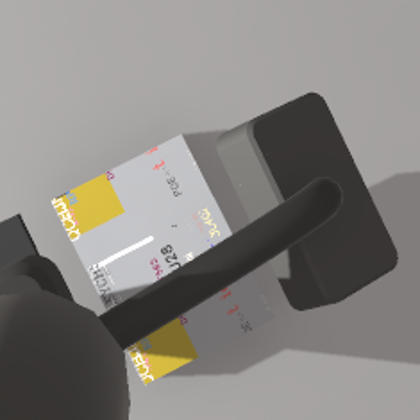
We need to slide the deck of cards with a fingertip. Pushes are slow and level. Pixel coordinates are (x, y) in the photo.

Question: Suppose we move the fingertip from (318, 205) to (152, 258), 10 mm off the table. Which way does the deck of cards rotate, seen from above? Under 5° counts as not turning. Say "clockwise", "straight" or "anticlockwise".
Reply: straight
